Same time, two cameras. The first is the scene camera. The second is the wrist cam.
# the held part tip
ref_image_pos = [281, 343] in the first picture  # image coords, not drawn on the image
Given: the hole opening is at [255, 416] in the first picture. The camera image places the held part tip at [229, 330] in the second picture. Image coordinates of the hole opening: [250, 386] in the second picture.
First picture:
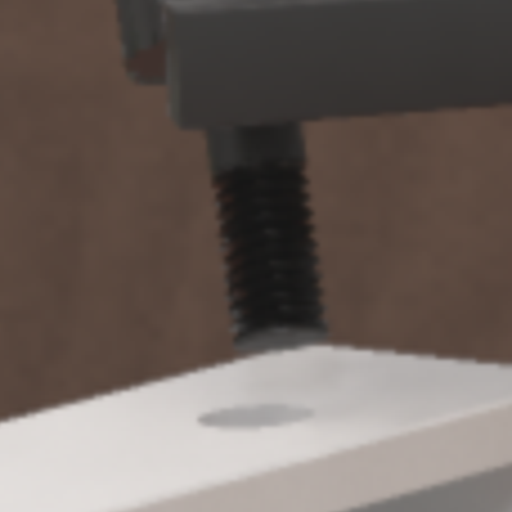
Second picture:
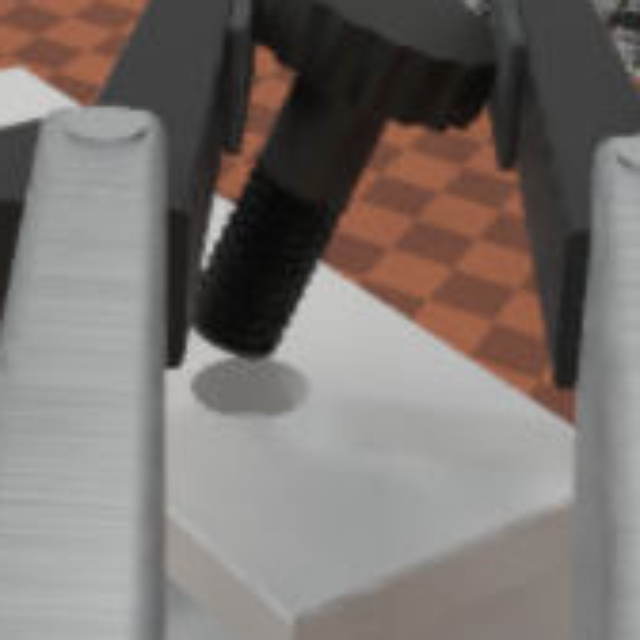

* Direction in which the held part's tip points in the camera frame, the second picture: [-0.42, 0.88, 0.22]
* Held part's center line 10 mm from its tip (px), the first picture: [265, 219]
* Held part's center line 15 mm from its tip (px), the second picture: [310, 163]
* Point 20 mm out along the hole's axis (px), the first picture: [239, 166]
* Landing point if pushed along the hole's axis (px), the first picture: [286, 418]
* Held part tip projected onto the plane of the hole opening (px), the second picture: [226, 400]
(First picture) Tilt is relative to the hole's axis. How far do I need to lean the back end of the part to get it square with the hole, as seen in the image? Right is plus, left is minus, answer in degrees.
4°
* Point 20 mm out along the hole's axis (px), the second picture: [261, 149]
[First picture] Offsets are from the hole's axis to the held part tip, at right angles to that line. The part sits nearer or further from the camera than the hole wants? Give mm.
Nearer, 1.4 mm.
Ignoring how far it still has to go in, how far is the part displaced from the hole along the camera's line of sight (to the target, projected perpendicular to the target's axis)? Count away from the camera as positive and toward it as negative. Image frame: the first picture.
-1.4 mm
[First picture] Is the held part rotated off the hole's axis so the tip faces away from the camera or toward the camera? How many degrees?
21 degrees toward
